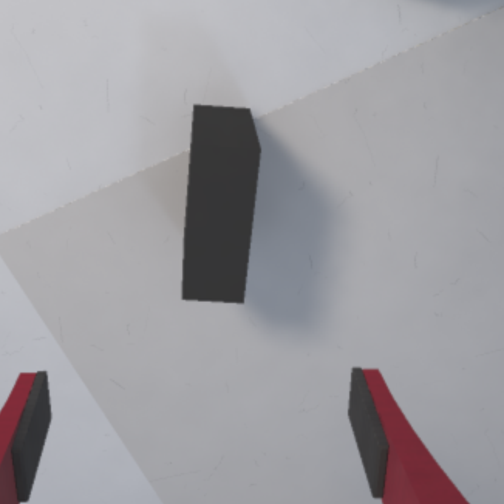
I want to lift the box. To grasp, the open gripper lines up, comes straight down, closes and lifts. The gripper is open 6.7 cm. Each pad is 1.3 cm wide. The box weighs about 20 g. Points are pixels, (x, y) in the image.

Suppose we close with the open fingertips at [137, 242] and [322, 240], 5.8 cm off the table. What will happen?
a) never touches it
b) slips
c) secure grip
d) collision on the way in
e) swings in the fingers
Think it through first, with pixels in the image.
Way in: clear.
Between the pads: nothing. They close 0.6 cm short of it.
Answer: a
